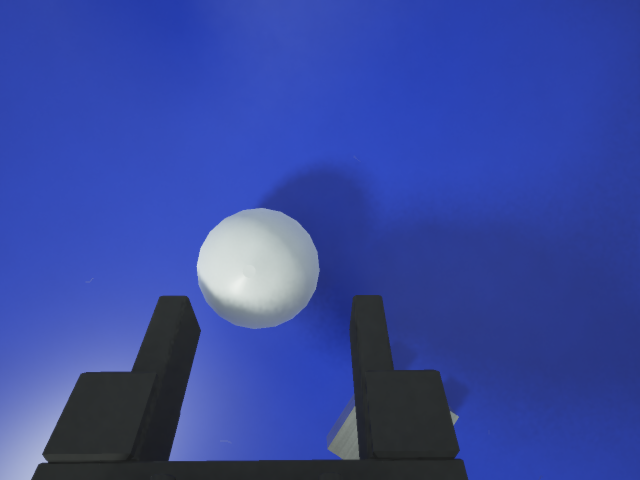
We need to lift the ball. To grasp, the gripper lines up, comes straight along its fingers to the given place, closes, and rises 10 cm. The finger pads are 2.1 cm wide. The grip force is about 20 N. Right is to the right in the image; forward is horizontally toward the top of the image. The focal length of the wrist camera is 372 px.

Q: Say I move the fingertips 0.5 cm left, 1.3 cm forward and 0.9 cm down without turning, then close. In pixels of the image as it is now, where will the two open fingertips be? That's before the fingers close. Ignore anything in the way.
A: (190, 273) and (335, 273)

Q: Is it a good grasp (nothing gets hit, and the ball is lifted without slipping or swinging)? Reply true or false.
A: true
